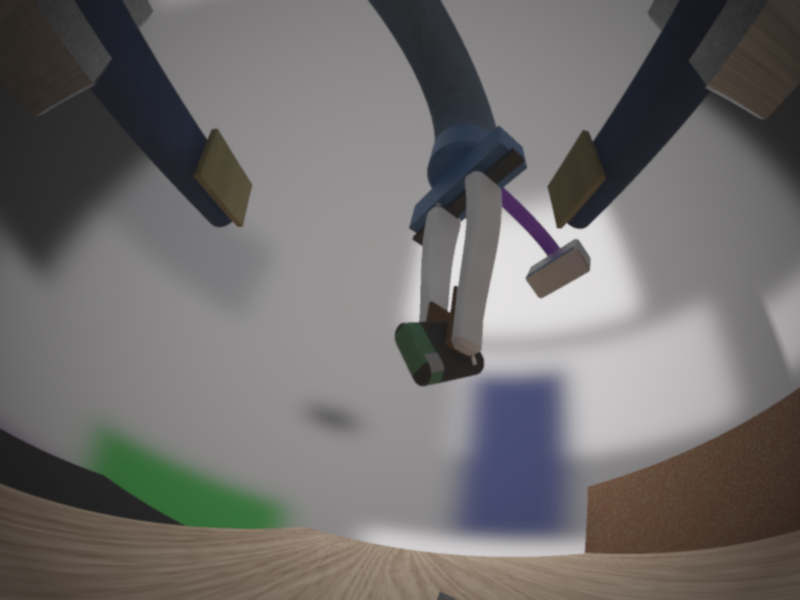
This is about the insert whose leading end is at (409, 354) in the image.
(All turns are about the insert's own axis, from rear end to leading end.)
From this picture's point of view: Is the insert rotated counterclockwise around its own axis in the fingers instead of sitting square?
Yes
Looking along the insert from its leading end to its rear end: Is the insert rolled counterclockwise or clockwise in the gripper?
Counterclockwise
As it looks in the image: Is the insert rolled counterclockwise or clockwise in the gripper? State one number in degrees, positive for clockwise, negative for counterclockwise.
-16.7
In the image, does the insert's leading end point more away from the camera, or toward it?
Toward
